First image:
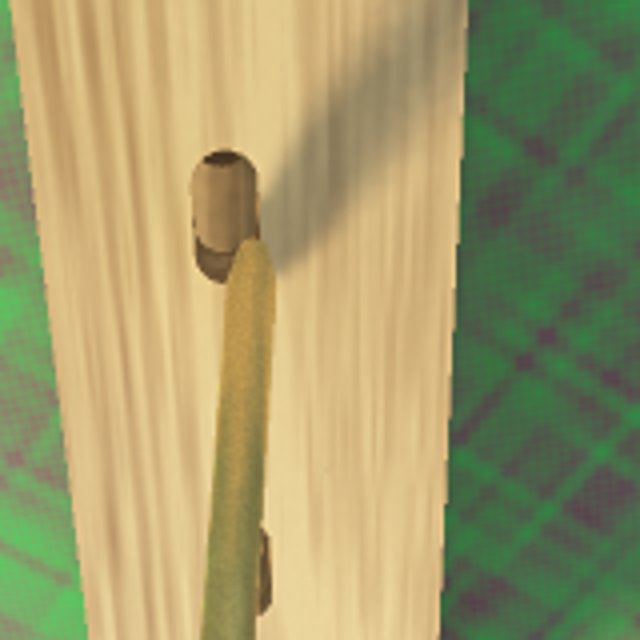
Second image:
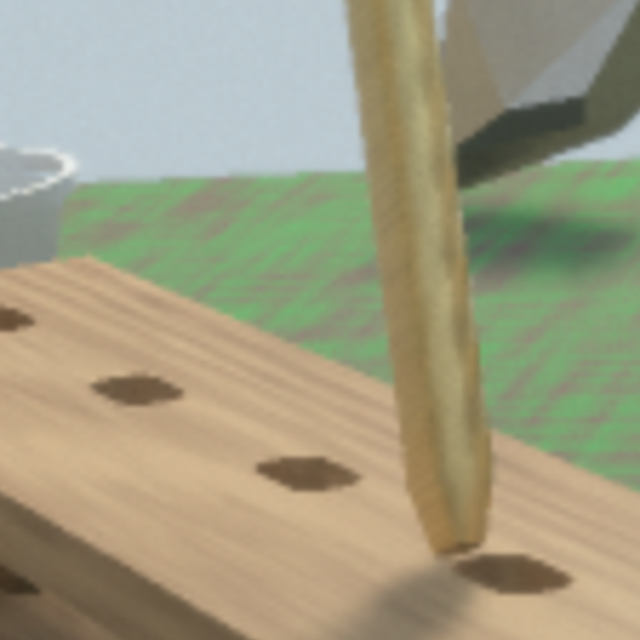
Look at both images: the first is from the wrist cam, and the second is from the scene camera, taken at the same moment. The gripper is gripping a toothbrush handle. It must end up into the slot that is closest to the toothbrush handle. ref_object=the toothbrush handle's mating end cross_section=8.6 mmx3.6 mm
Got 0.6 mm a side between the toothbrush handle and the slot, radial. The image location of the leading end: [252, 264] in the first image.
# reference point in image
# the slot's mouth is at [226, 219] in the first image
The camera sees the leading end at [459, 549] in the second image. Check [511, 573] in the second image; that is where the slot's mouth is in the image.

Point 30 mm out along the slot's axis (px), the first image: [240, 450]
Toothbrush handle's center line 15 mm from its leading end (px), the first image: [240, 437]
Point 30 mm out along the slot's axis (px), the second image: [465, 32]
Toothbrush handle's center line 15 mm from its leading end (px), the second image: [425, 284]
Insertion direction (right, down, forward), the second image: [0.09, 0.96, 0.27]
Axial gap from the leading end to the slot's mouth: 1.1 mm
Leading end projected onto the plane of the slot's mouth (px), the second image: [461, 568]
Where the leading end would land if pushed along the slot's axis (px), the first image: [251, 257]
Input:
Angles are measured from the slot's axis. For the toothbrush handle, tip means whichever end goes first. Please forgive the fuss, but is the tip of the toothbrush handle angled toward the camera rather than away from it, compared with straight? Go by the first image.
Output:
Yes
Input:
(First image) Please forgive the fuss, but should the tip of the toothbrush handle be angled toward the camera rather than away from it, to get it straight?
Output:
No
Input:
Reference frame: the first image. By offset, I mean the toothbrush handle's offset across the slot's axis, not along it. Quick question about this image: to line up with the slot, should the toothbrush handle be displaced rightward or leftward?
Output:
It should be displaced leftward.
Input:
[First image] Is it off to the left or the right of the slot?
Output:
right
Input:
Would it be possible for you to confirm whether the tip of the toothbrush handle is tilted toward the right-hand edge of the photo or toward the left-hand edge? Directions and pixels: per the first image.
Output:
It is tilted toward the right-hand edge.
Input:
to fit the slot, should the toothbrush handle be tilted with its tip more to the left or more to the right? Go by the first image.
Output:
left
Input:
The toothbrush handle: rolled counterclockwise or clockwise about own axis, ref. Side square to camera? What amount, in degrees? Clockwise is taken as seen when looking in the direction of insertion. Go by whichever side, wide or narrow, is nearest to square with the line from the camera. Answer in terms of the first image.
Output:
0.9° clockwise
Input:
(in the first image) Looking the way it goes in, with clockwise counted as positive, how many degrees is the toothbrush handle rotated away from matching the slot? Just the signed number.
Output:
+5.9
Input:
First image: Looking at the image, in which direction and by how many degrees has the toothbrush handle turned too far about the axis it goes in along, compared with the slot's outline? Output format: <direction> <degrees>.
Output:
clockwise 5.9
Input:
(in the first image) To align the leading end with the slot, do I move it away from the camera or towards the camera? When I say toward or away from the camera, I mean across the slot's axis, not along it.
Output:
Towards
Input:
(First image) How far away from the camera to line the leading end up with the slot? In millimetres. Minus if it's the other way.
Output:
-3.0
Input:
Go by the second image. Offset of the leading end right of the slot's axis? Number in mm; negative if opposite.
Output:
-2.7
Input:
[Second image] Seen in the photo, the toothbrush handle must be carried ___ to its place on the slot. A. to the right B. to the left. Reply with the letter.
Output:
A
